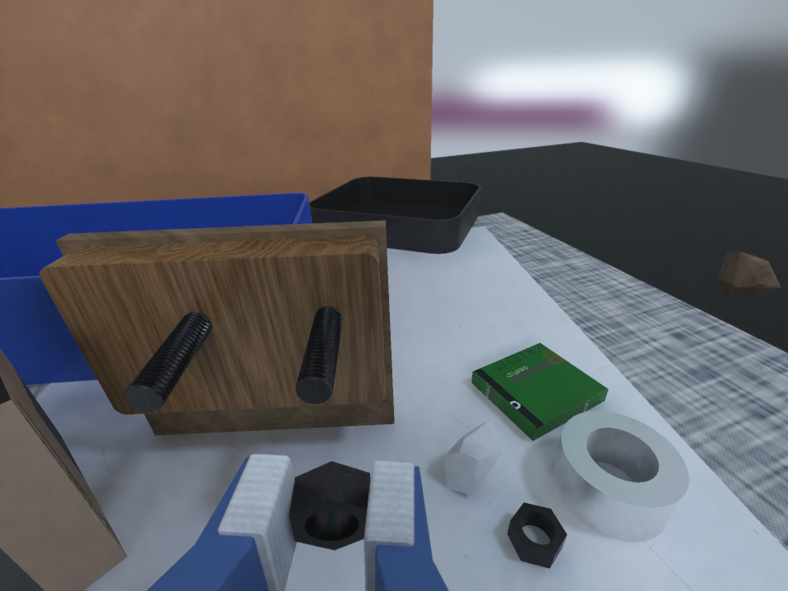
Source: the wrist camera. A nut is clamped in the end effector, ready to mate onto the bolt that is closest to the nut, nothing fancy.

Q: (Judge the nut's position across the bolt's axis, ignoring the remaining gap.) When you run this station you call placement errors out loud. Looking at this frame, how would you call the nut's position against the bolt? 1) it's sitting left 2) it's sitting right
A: 2
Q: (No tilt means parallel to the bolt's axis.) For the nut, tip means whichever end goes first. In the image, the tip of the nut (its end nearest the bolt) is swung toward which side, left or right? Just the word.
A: left
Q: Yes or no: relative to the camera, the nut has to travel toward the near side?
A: Yes
